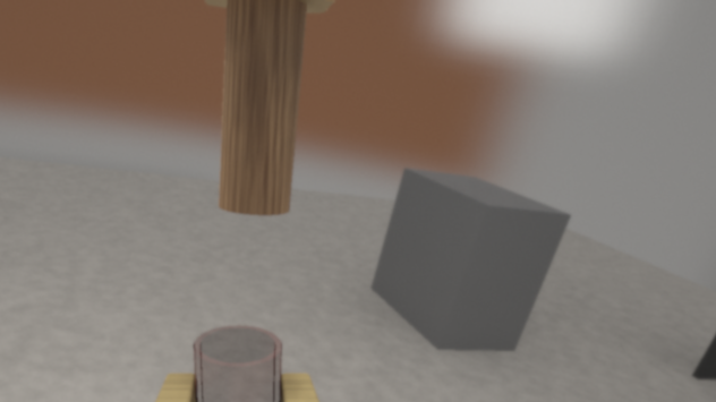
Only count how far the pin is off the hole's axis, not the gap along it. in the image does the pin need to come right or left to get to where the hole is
left
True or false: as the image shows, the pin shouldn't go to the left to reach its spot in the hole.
False
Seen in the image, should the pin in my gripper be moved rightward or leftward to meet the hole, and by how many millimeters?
Leftward, 3 mm
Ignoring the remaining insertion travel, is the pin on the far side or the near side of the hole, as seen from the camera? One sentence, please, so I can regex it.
It is on the near side.
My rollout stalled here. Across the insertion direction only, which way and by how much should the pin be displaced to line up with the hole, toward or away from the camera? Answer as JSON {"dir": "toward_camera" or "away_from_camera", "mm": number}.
{"dir": "away_from_camera", "mm": 4}
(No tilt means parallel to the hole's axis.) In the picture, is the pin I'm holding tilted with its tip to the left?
Yes
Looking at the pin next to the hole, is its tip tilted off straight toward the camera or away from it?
Its tip is tilted off toward the camera.
